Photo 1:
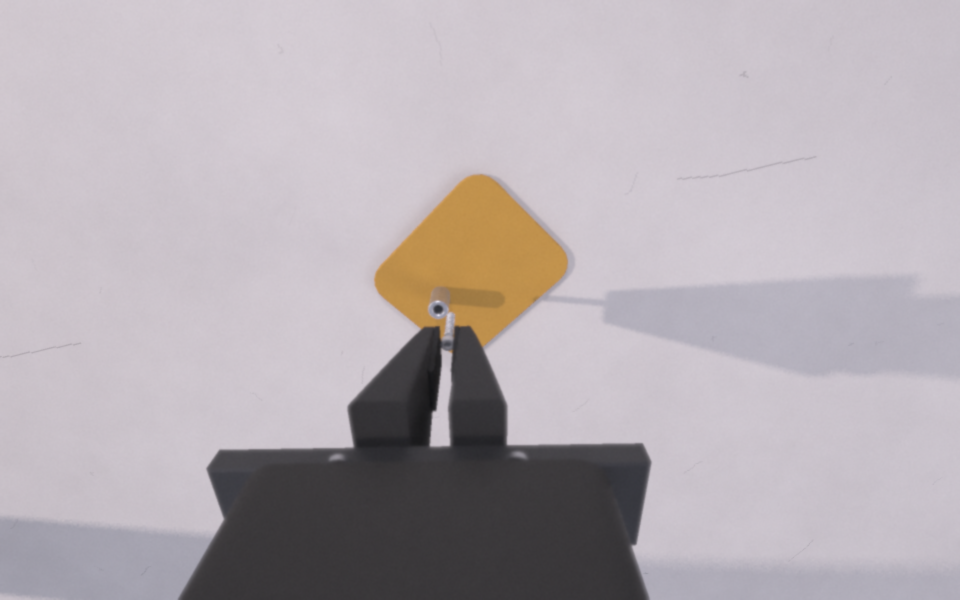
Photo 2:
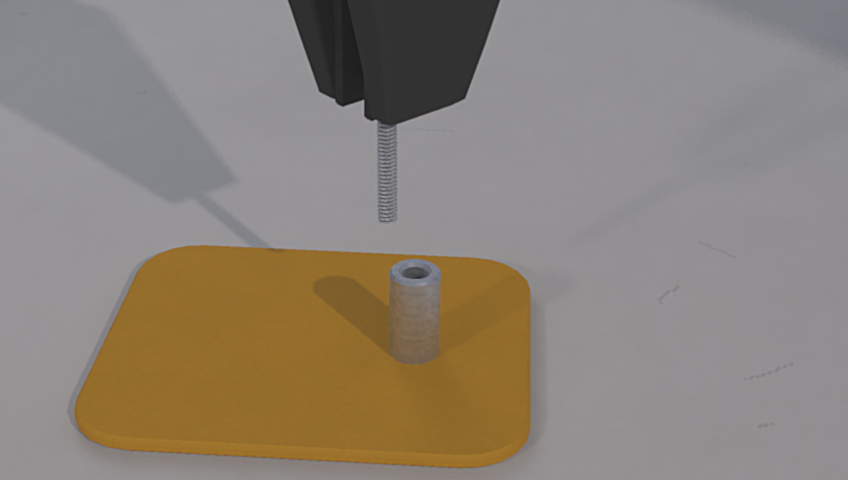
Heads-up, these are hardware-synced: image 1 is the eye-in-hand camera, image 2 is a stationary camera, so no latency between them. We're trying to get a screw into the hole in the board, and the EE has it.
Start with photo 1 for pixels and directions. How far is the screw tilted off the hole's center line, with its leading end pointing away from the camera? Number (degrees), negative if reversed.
1
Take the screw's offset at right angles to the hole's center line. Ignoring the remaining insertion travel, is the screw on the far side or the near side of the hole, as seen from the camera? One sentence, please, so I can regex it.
It is on the near side.
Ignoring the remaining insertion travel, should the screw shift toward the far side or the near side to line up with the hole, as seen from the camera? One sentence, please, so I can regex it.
It should shift toward the far side.
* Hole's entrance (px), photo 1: (438, 310)
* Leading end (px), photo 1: (450, 315)
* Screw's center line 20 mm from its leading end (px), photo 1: (448, 343)
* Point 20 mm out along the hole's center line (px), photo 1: (433, 336)
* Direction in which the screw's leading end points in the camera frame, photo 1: [0.00, -0.40, 0.92]
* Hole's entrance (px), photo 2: (415, 270)
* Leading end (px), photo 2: (387, 221)
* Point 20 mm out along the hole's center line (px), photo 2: (416, 149)
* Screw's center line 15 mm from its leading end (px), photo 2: (387, 129)
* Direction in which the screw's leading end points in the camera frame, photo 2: [-0.01, 0.87, 0.50]
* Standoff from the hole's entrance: 7 mm
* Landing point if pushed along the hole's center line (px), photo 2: (387, 259)
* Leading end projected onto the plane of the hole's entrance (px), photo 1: (451, 307)
